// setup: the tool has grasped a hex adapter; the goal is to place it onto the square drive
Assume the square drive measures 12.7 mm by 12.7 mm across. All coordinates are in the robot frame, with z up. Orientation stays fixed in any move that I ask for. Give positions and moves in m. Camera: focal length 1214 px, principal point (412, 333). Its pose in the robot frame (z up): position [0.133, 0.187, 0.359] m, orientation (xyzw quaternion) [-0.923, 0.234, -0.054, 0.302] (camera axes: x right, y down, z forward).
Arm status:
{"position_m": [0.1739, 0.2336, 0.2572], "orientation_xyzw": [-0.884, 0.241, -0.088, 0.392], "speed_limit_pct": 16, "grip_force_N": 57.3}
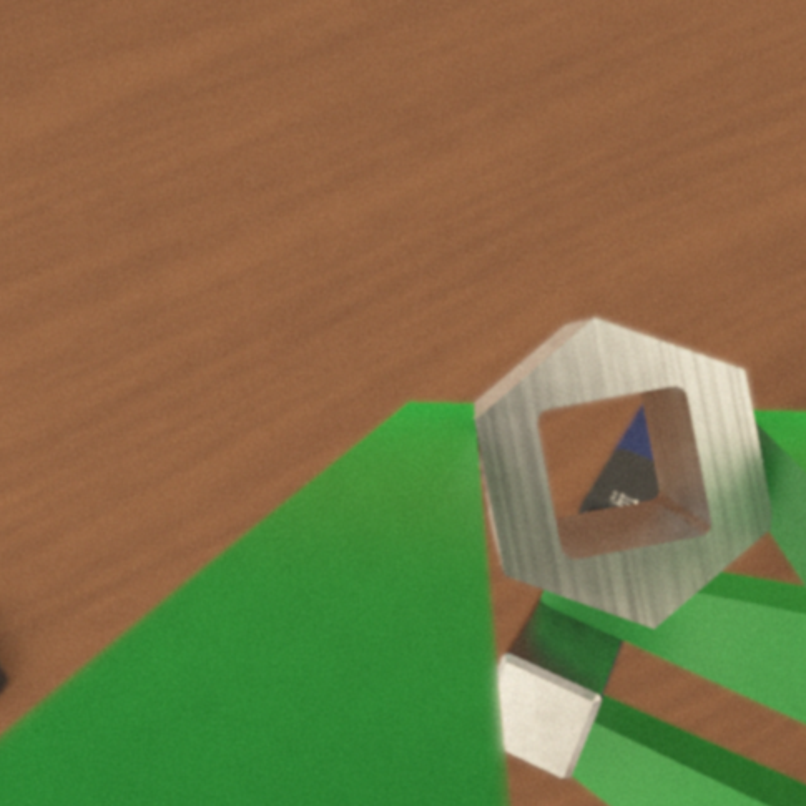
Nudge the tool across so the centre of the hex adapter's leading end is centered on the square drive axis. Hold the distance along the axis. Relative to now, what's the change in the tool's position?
[-0.0175, -0.0170, -0.0282]

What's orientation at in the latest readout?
[-0.884, 0.241, -0.088, 0.392]
